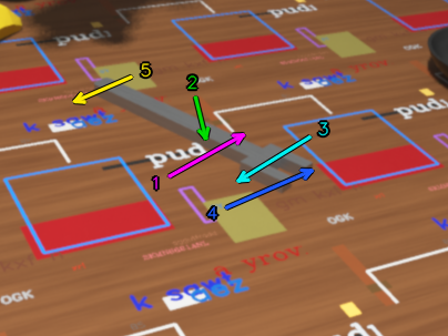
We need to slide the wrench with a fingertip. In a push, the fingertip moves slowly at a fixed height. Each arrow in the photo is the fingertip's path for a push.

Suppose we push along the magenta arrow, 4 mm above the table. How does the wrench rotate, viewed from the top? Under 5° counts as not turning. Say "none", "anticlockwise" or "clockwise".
anticlockwise
